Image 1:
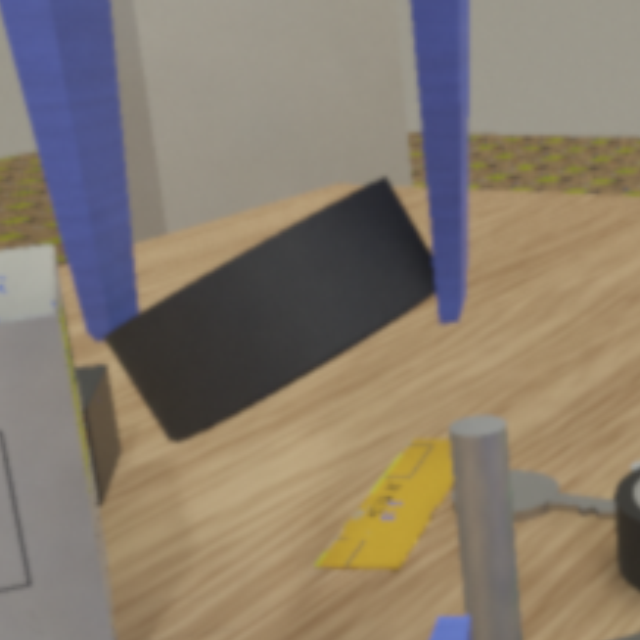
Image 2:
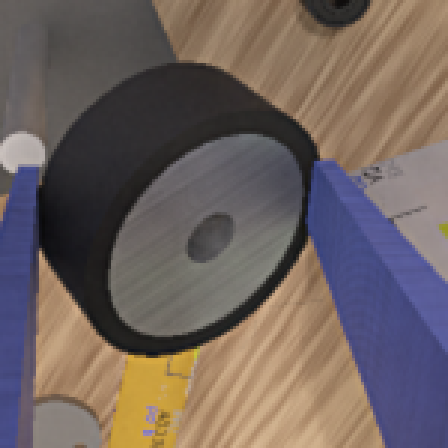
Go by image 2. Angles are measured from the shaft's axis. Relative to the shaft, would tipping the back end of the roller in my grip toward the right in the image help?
No
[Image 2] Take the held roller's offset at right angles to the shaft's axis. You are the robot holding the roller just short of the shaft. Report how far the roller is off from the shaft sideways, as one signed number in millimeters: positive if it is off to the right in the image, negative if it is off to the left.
+23.1 mm
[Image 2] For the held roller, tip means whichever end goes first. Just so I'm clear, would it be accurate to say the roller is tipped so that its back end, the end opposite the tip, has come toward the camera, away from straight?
No
